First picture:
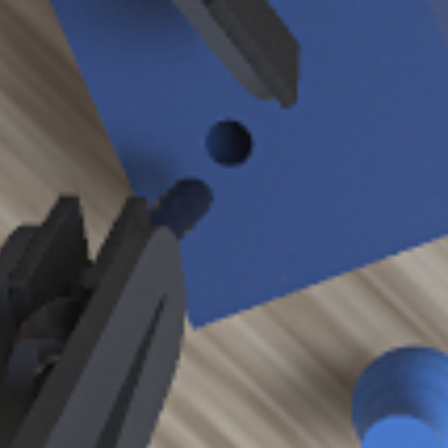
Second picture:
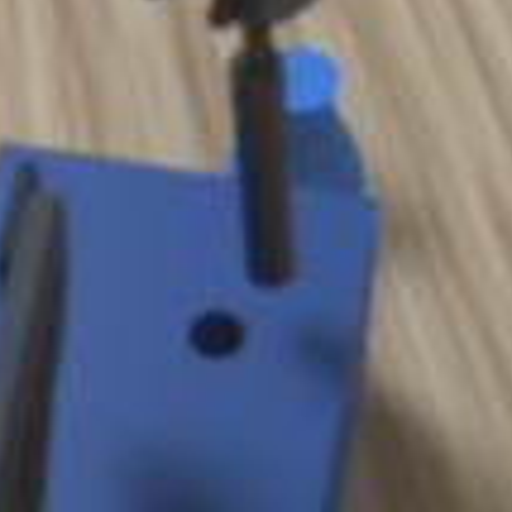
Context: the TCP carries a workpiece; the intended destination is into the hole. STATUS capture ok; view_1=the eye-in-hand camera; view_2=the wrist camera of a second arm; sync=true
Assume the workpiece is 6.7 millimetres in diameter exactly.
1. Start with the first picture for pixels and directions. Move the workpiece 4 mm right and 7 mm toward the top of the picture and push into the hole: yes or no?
No. Swing the workpiece's tail end 3° left, pivoting on its leading end. Then make that move, and guide it straight in.
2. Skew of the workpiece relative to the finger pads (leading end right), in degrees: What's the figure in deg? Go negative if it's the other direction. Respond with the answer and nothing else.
-5
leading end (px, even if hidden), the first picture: [192, 196]
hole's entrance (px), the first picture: [228, 143]
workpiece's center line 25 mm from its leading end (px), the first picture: [157, 231]
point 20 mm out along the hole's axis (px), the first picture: [198, 164]
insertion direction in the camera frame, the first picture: [-0.01, -0.17, 0.99]
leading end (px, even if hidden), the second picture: [271, 272]
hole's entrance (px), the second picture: [217, 334]
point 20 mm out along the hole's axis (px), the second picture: [212, 245]
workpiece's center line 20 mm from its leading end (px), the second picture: [264, 173]
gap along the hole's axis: 9 mm
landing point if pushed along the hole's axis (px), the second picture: [271, 309]
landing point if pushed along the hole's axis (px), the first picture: [205, 186]
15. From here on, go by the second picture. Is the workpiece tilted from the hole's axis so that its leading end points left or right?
right
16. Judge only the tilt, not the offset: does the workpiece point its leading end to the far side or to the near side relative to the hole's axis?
near side
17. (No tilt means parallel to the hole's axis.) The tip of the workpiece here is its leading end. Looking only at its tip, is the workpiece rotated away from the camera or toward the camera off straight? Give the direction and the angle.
Toward the camera, 2°
